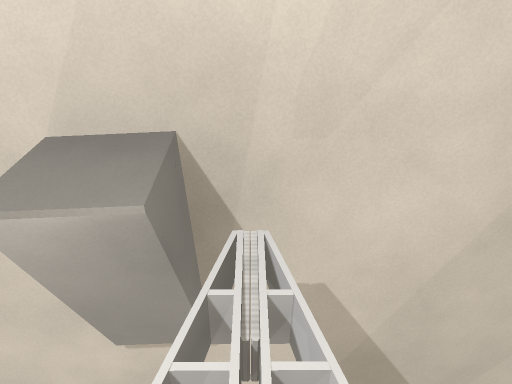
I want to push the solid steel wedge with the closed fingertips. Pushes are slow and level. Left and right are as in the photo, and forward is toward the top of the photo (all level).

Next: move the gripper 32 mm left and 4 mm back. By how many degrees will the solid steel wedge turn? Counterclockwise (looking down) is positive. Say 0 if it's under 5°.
0

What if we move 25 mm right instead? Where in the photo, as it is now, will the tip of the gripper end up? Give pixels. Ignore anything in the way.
(338, 249)

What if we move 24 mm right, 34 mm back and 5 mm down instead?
(321, 317)
